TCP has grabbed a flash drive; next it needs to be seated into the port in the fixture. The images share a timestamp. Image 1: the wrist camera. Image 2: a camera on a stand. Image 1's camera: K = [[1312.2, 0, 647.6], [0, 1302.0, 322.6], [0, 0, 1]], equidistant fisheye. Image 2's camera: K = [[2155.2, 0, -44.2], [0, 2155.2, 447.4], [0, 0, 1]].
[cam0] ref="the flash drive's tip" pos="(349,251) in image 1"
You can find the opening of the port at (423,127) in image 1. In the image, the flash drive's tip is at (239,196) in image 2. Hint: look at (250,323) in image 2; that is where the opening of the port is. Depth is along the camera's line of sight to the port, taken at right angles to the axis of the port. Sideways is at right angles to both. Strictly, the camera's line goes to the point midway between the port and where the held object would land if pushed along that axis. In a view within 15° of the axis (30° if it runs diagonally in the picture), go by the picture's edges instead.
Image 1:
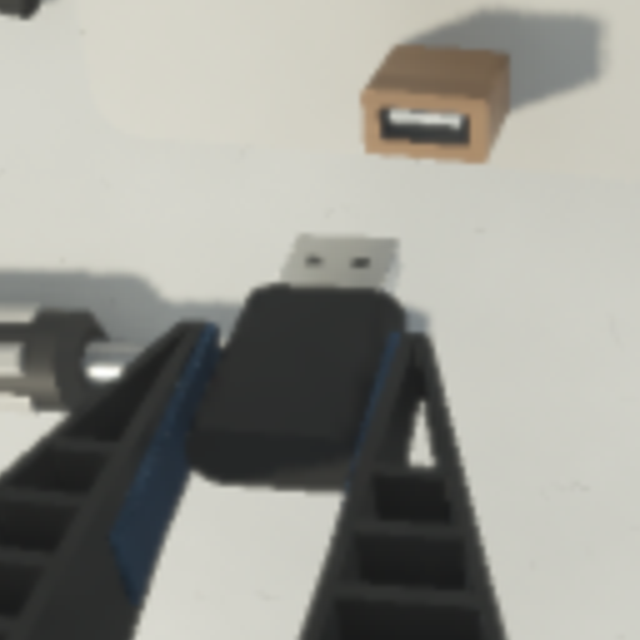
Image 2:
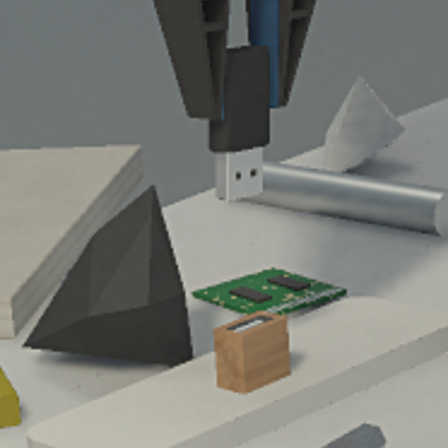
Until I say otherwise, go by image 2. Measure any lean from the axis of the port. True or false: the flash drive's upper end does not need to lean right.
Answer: true

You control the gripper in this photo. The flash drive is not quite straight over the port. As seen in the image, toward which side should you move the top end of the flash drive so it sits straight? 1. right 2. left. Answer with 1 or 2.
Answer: 2

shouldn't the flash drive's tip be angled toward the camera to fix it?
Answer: no

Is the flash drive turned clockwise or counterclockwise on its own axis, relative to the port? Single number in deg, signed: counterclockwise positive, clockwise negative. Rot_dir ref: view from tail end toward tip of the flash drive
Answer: 0
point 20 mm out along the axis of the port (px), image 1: (381,201)
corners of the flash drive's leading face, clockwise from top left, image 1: (297,232), (400,237), (402,270), (300,265)
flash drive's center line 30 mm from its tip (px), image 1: (286,420)
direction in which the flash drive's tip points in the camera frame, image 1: [0.02, -0.59, 0.81]
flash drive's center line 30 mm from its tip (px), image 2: (238,74)
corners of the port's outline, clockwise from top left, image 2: (225,328), (260,314), (275,318), (240,332)
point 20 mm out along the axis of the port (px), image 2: (245,247)
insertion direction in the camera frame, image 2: [0.11, 0.93, 0.36]
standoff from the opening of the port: 33.0 mm
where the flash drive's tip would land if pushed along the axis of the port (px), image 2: (247,322)
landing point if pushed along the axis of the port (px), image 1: (423,120)

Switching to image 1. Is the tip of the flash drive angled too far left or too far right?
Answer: Too far left
